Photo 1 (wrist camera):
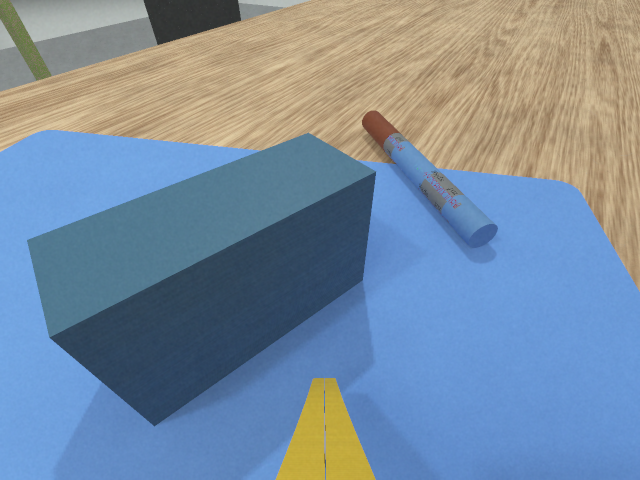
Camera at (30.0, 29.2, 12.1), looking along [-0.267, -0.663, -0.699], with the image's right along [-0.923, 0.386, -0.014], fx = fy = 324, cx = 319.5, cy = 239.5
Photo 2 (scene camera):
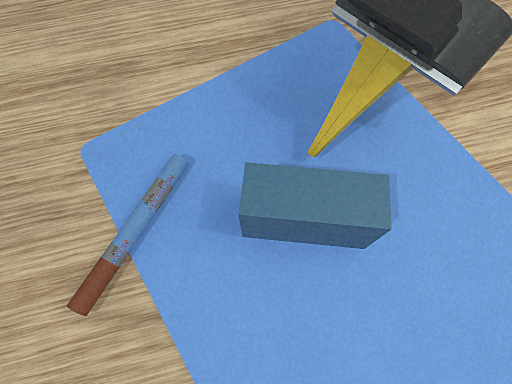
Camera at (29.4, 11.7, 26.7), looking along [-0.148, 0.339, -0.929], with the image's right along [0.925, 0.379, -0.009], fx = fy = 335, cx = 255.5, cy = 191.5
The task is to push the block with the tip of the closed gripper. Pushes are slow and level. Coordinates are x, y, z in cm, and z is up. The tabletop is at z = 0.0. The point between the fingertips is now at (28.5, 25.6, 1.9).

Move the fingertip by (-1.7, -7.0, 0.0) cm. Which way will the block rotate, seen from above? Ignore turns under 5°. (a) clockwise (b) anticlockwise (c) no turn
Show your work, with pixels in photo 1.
The push goes from (324, 387) to (297, 231).
In photo 1, it goes mostly up.
The center of mass is at (238, 265). Projected to the push's height, it's at (244, 283).
The push's line passes right of the center of mass.
Pushing up, right of the center of mass, turns it counterclockwise.
Answer: b

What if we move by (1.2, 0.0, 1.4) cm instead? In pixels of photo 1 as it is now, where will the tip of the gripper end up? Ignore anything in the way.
(283, 383)

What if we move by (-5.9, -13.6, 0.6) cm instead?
(325, 140)

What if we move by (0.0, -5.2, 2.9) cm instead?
(265, 214)

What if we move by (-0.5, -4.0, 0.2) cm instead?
(296, 283)
